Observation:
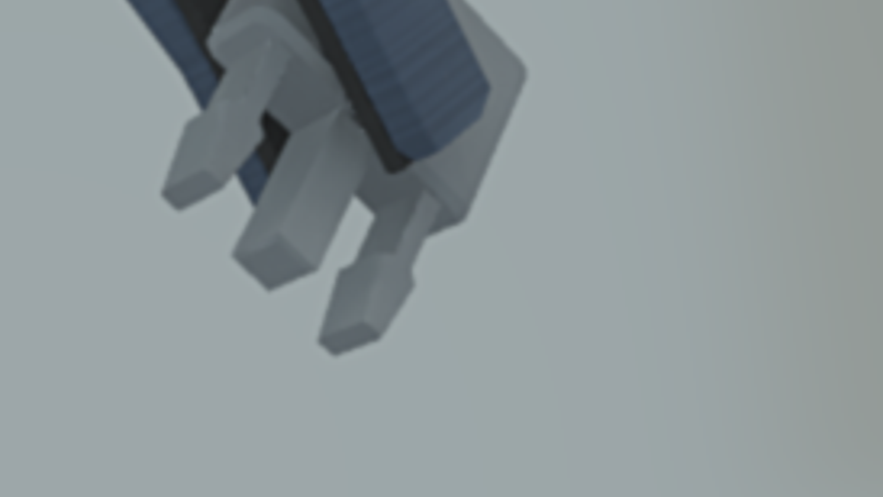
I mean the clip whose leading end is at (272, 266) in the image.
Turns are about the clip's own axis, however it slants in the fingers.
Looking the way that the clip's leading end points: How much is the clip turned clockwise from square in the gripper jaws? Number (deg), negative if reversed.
4
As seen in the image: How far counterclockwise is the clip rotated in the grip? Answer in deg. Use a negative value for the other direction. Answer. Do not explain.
4
